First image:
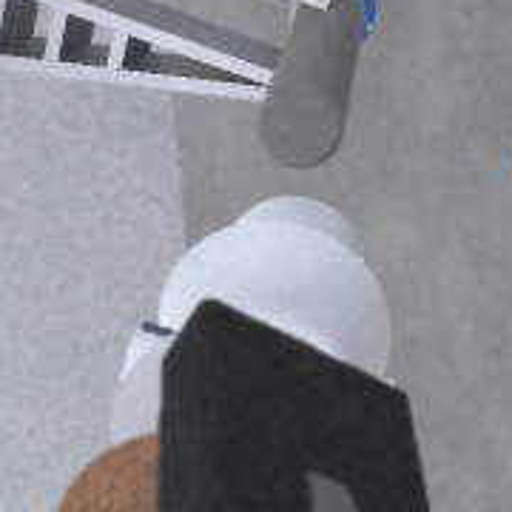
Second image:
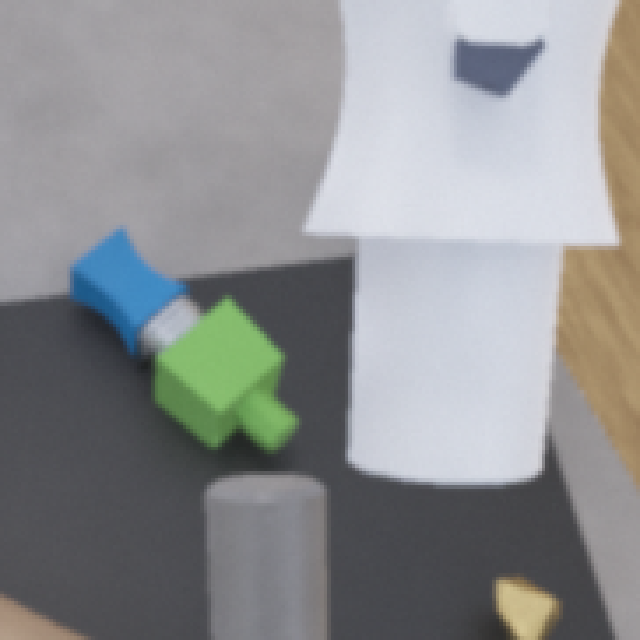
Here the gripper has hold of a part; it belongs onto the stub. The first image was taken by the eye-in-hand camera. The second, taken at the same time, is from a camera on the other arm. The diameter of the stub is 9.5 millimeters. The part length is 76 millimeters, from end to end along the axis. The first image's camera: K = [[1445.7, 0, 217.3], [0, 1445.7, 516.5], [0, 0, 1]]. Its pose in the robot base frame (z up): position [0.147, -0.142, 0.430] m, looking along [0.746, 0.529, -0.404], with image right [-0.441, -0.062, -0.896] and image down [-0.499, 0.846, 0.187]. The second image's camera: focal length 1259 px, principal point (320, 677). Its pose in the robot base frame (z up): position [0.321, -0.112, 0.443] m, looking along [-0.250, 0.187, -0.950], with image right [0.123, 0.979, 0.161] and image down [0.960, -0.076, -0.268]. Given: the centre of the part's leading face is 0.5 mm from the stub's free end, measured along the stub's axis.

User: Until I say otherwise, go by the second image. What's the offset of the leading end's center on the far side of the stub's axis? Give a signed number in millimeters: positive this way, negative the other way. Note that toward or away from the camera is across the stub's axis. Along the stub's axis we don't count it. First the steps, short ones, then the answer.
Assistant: The second image: leading end at (443, 466), stub at (265, 482)
The first image: leading end at (294, 261), stub at (300, 128)
Let g be the gap along the axis, d the offset away from the second image's camera, and s the offset to the right in the second image
s ≈ 14.4 mm
In the second image it looks 1.0 mm out along the axis: 0.99 g + 0.17 d - 0.01 s = 1.0
In the first image it looks 3.4 mm across the axis (right is positive): 1.0 d - 0.05 s = 3.4
Solving: g = 0.4 mm, d = 4.1 mm
So: +4.1
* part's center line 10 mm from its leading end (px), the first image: (283, 299)
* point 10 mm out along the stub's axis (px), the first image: (292, 156)
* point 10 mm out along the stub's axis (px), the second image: (261, 353)
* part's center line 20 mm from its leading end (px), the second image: (462, 206)
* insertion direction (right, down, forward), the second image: [0.01, 0.95, 0.32]
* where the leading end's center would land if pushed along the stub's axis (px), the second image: (443, 472)
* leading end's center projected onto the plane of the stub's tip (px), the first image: (294, 259)
